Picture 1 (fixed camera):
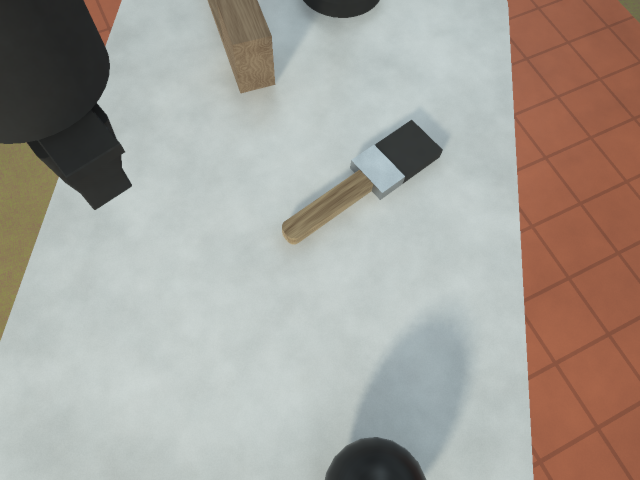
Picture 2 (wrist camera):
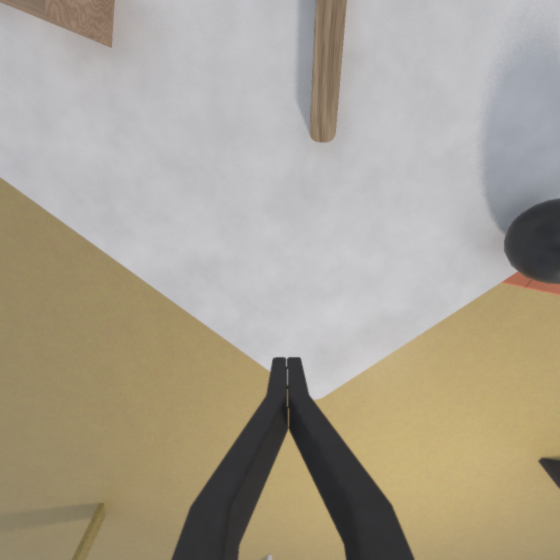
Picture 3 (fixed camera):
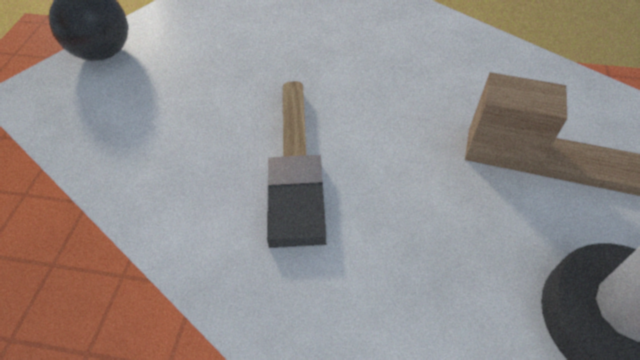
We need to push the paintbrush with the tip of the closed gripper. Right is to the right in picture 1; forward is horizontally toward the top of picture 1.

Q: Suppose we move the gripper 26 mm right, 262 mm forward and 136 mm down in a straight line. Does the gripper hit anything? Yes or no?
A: Yes
